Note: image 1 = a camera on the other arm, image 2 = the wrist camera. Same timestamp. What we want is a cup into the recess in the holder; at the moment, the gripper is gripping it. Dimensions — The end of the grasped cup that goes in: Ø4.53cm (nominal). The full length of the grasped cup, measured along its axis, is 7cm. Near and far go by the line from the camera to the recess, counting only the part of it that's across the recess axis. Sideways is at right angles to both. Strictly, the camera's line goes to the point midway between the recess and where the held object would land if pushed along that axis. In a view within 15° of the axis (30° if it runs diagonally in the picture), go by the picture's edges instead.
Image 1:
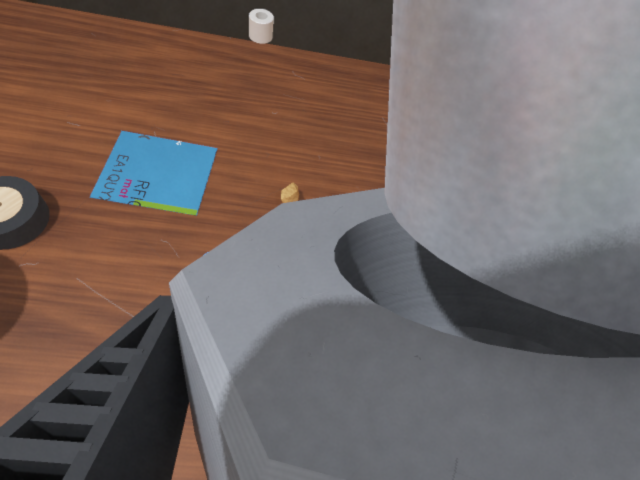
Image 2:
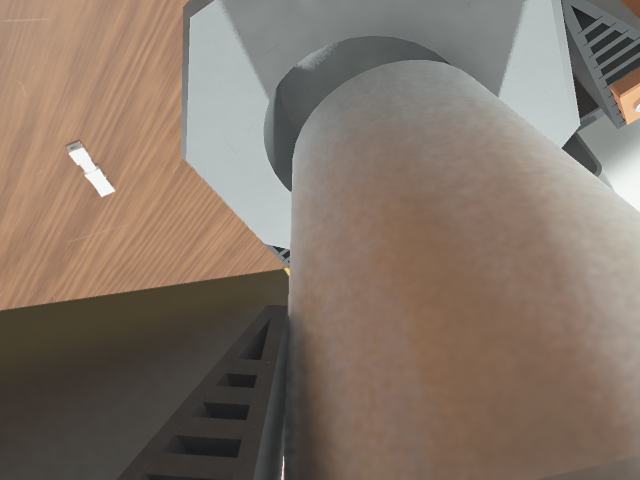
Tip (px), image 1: [556, 214]
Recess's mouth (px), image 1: [504, 252]
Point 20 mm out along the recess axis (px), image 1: [525, 108]
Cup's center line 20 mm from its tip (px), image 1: [629, 48]
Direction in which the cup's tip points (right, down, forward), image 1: [-0.09, 0.85, 0.52]
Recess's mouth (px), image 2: [367, 144]
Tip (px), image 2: [393, 159]
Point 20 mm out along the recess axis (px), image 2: [368, 200]
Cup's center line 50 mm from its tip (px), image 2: [483, 371]
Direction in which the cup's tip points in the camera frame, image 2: [-0.15, -0.75, 0.65]
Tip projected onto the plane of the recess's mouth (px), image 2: [391, 142]
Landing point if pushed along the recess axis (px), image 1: [548, 261]
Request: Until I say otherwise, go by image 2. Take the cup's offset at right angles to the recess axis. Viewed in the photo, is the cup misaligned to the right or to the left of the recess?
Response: Right
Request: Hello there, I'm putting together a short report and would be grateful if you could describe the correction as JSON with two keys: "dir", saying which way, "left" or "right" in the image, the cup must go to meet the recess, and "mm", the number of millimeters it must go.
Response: {"dir": "left", "mm": 5.7}
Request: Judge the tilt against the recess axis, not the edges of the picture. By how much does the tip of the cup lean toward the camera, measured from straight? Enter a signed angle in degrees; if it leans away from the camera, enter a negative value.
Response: 4.2°
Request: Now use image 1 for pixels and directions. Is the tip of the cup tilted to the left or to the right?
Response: The tip is tilted to the left.
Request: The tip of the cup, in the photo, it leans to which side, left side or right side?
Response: left
